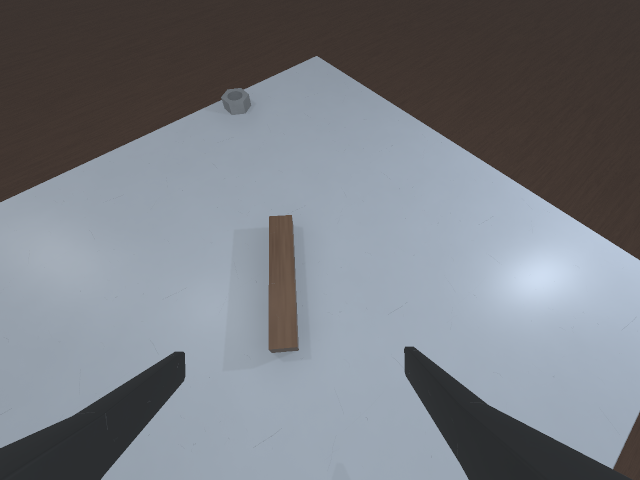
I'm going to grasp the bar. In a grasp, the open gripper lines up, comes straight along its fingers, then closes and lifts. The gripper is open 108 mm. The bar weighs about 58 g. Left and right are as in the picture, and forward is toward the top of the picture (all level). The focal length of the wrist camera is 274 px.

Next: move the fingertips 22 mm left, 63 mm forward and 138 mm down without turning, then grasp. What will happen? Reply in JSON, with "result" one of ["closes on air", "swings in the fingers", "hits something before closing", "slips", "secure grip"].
{"result": "secure grip"}
